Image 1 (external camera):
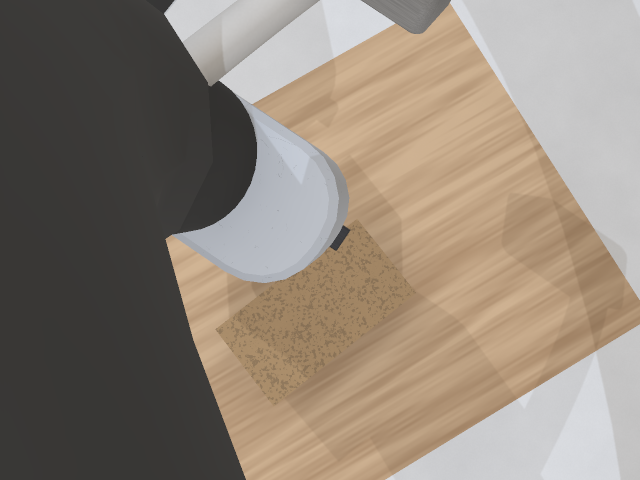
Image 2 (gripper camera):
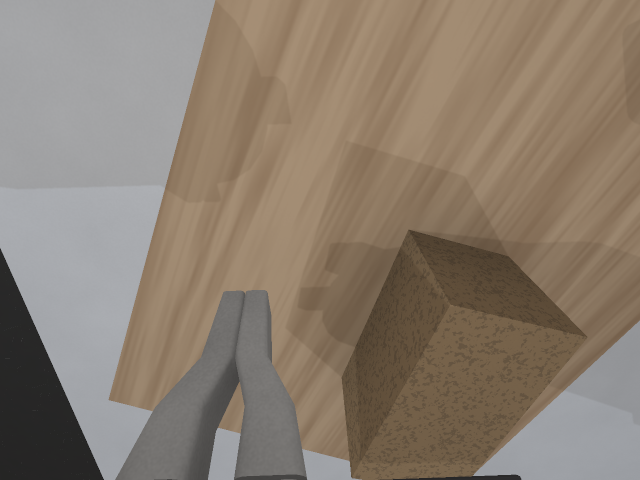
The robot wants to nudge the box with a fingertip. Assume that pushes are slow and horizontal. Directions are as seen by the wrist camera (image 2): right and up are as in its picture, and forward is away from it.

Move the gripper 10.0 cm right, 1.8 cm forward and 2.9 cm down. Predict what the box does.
It slides, and turns clockwise by about 55° (seen from above).

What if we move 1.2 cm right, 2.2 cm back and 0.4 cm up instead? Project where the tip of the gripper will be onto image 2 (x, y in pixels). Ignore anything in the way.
(275, 306)

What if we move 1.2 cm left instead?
(211, 305)

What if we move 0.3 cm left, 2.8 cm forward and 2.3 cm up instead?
(254, 237)
